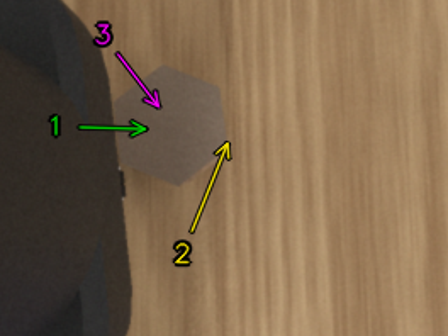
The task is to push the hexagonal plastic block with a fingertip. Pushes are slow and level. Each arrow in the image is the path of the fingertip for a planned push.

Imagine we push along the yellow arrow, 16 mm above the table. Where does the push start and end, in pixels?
From [191, 231] to [227, 143]

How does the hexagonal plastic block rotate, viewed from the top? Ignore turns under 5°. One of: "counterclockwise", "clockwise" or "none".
counterclockwise
